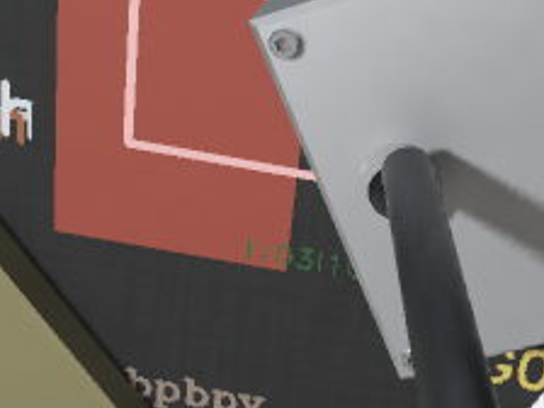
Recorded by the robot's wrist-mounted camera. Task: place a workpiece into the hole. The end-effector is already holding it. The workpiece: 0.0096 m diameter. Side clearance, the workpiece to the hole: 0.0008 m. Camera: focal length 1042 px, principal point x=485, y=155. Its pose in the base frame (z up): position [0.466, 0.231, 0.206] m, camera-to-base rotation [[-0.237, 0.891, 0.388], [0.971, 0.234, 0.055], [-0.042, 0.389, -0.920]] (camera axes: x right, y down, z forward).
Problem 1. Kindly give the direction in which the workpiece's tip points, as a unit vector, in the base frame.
[0.01, -0.20, -0.98]
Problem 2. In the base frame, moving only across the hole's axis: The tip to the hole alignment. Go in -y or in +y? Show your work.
Move right ≈ -0.7 mm, along [0.04, 1.00, 0.00]
Move away from the camera ≈ 5.9 mm, along [1.00, -0.04, 0.00]
y: -0.7 × 1.0 + 5.9 × -0.04 = -0.9 mm
So: -y
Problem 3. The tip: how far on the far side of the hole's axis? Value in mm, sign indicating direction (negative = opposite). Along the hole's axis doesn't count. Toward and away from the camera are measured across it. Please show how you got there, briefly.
Tip at x=407, y=170, hole at x=397, y=193
Gap along the axis ≈ 2.0 mm
Pushed straight in, it lands at x=408, y=166
Its miss has a component of 28.9 px toward the camera
Scale that way ≈ 4.89 px/mm
Offset = 28.9 / 4.89 = 5.9 mm
So: -5.9
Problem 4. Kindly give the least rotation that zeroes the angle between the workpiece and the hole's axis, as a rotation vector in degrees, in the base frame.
[12, 1, 0]
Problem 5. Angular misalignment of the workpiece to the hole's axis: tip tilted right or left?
Left
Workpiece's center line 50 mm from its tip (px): x=441, y=324
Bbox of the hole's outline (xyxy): [367, 165, 427, 220]
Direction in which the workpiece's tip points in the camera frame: [-0.16, -0.42, 0.90]
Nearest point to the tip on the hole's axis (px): x=396, y=197
